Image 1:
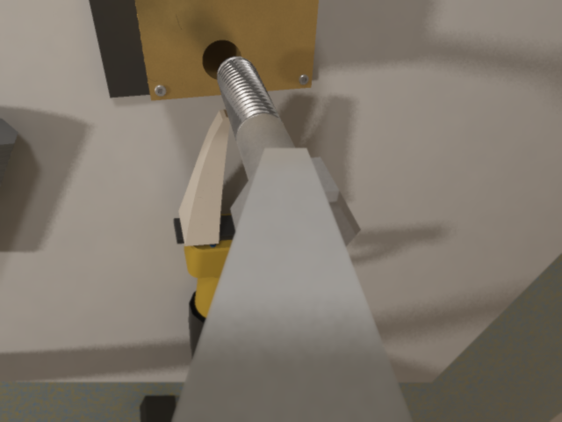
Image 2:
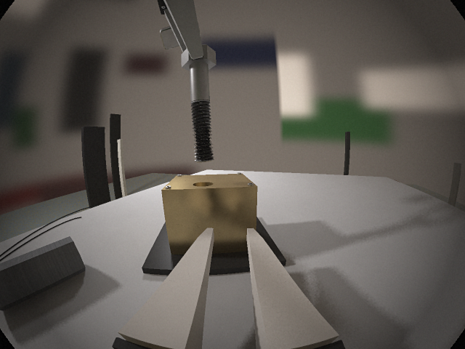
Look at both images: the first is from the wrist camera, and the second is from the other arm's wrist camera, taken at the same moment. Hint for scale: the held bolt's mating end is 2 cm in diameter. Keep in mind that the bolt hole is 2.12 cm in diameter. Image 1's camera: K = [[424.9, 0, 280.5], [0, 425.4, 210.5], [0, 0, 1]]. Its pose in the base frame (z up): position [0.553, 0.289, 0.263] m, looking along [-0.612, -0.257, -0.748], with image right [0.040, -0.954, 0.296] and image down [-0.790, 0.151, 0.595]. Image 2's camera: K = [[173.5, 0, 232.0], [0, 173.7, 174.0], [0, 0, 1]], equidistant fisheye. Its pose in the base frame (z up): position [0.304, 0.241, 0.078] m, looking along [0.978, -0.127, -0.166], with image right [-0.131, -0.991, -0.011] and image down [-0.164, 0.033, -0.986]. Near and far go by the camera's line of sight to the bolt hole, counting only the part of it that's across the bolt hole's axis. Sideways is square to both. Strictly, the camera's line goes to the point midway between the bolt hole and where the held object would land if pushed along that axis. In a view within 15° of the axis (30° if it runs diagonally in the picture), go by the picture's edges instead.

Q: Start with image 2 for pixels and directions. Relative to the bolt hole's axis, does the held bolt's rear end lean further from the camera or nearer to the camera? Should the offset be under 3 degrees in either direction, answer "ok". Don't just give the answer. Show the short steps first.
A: If it were straight, the held bolt would be seen about 85° from end-on
It's seen about 83° from end-on
Its rear end leans 85 - 83 = 2° nearer to the camera, so its leading end points further from the camera
Answer: ok
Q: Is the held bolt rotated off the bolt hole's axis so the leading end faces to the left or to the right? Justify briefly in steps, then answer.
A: Leading end at (204, 160)
50 mm back along its center line: (200, 111)
If it were straight, that would be at (204, 111)
The difference has a component of 3.1 px to the left
At about 1.0 px/mm, that's 3.1 / 1.0 = 3.1 mm
Its rear end leans asin(3.1 / 50) = 4° that way, so its leading end points to the right
Answer: right
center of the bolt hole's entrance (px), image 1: (222, 60)
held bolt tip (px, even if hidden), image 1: (236, 75)
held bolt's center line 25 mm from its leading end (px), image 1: (245, 98)
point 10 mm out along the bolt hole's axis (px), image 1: (226, 67)
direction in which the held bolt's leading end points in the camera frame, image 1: [-0.24, -0.63, 0.74]
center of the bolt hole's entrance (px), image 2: (203, 184)
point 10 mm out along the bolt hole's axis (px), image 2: (202, 174)
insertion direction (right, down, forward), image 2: [0.01, 0.99, 0.17]
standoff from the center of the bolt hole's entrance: 23.6 mm
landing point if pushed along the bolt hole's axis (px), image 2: (205, 184)
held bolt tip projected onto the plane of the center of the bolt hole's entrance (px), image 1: (227, 59)
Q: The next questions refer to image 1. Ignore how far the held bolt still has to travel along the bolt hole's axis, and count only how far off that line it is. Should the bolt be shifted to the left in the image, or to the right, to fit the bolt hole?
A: It should be shifted to the left.
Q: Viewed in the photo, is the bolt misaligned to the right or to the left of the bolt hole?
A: Right
